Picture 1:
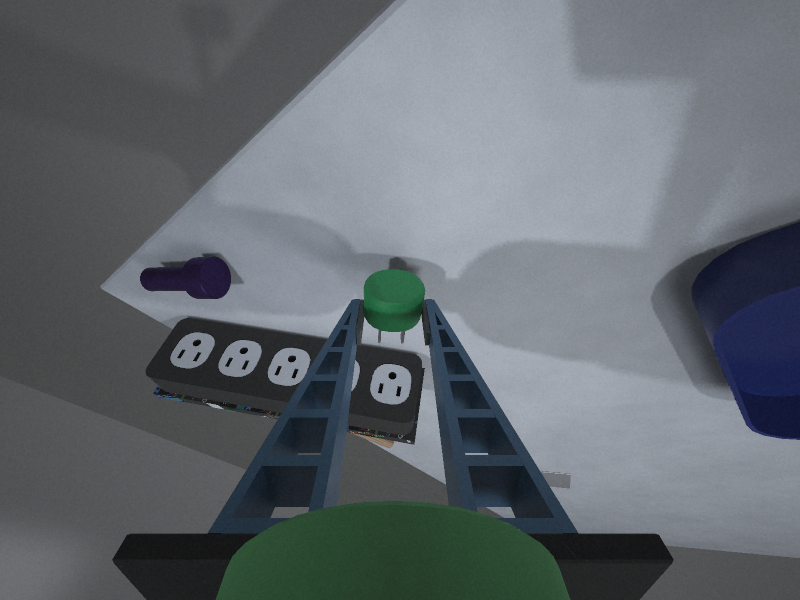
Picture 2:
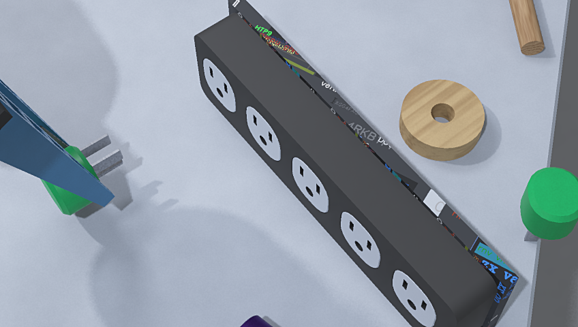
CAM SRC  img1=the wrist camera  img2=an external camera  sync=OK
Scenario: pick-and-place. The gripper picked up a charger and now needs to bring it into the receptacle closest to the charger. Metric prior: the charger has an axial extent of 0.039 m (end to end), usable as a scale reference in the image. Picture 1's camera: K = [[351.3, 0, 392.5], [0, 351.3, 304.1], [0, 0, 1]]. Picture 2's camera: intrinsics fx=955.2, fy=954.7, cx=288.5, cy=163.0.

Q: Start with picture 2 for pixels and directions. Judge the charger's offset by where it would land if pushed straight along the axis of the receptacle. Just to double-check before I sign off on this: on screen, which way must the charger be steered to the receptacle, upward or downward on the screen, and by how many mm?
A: Upward, 2 mm
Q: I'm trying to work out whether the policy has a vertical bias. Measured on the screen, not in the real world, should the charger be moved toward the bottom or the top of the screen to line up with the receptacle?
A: Top
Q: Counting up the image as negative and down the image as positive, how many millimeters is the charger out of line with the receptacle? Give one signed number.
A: +2 mm
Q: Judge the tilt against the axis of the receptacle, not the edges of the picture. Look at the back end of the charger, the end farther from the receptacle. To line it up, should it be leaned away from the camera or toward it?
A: Toward it
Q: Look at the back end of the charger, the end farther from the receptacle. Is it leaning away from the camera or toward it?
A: Away
